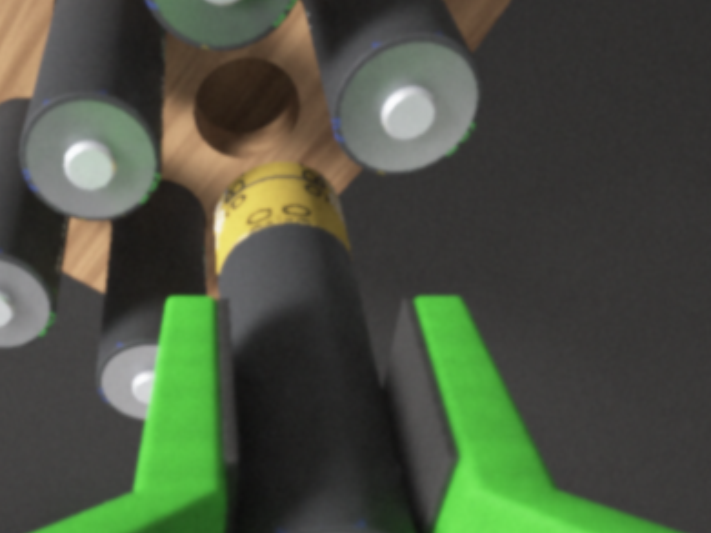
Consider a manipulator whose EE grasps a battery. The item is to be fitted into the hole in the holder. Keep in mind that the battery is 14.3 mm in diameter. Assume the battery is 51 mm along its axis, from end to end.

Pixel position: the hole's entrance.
(246, 110)
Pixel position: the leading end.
(277, 216)
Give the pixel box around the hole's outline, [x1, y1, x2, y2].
[193, 57, 299, 158]
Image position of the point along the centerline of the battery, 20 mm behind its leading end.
(292, 329)
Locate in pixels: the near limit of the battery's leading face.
(271, 160)
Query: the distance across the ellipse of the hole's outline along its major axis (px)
108 px
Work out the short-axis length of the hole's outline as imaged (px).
100 px
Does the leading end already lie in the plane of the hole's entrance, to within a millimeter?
No
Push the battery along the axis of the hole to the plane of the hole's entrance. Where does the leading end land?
(261, 100)
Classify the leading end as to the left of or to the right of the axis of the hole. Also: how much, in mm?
Right, 2.2 mm
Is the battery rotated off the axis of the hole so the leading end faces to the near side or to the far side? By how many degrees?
0°
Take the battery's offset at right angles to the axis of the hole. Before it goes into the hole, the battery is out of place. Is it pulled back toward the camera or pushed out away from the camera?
Pulled back
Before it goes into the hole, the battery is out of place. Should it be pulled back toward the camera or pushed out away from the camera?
Pushed out
